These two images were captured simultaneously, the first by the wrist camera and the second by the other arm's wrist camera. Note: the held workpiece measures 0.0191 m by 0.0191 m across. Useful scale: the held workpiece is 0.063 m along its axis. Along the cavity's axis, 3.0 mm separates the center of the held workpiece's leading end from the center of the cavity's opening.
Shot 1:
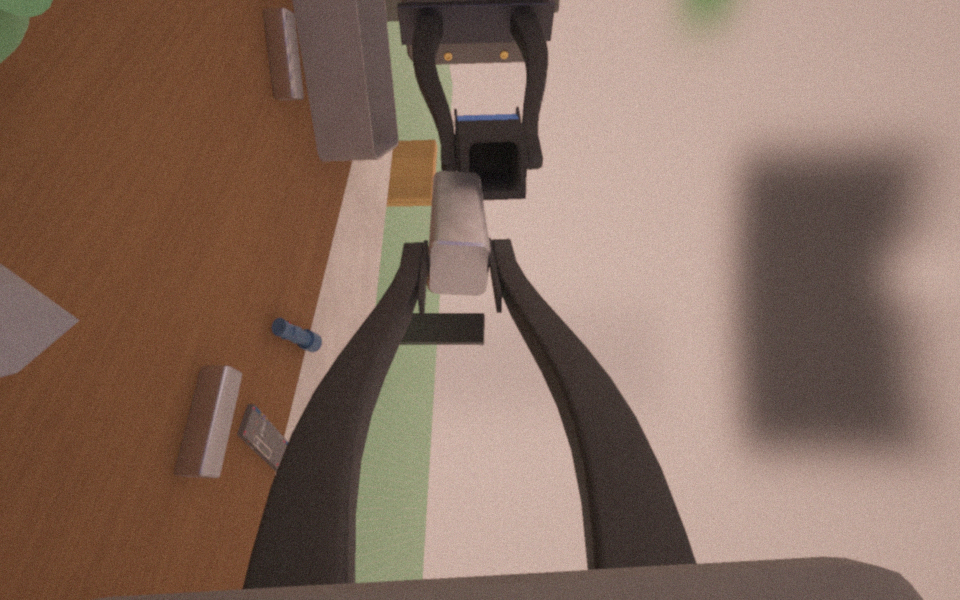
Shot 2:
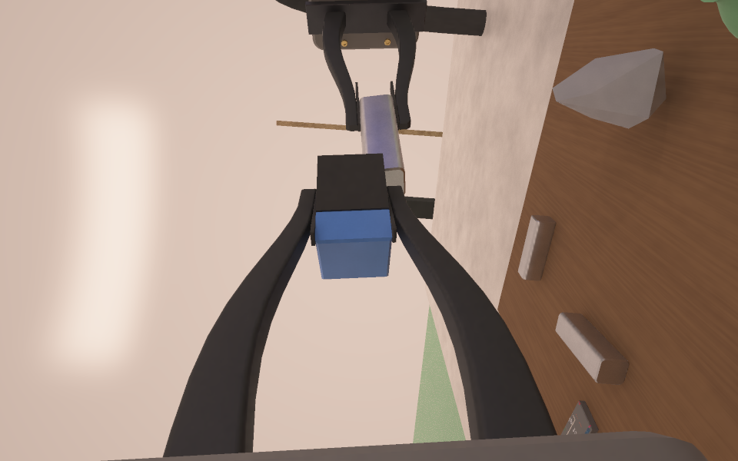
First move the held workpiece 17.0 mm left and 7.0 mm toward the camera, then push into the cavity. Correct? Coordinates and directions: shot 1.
No. That move goes the wrong way. Tilt the held workpiece's back end 4° toward the camera, pivoting on its tip. Roll it 6° counterclockwise, as seen from its back end. Move the held workpiece 17.0 mm right and 7.0 mm toward the camera. Then guide it straight in.
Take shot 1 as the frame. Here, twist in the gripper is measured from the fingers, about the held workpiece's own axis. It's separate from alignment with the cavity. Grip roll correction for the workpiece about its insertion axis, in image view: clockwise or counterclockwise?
counterclockwise
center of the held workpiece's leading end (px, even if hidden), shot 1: (455, 193)
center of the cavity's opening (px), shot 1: (493, 168)
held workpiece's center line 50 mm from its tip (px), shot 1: (457, 250)
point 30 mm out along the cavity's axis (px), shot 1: (500, 190)
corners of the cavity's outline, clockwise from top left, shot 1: (468, 143), (518, 141), (517, 191), (469, 192)
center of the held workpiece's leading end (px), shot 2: (385, 185)
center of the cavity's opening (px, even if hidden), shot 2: (351, 177)
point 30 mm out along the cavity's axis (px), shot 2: (349, 133)
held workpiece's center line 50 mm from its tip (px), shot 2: (378, 123)
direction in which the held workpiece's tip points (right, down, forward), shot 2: [0.04, 0.76, -0.65]
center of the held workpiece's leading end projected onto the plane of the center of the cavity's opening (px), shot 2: (385, 190)
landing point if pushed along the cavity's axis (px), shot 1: (455, 191)
